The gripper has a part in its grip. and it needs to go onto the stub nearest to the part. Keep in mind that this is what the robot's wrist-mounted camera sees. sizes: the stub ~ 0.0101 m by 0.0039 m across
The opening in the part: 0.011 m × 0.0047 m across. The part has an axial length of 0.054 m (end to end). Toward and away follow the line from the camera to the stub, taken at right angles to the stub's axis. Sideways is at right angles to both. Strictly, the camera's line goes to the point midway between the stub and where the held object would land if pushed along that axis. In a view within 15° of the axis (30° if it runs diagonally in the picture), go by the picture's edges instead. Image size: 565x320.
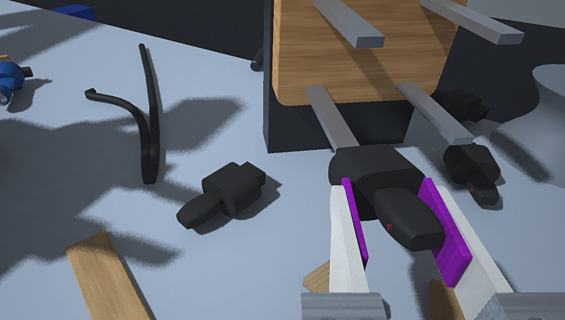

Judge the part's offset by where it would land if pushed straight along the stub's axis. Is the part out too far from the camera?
No
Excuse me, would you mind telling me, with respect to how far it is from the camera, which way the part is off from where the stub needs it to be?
Too near the camera
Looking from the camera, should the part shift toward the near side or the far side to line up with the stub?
Far side
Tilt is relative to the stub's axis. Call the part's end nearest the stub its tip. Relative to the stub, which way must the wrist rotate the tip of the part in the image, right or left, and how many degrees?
Right, 6 degrees
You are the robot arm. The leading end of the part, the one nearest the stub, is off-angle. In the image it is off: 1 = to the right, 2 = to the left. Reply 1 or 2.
2
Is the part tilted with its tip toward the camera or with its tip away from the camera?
It's tilted 11° with its tip away from the camera.
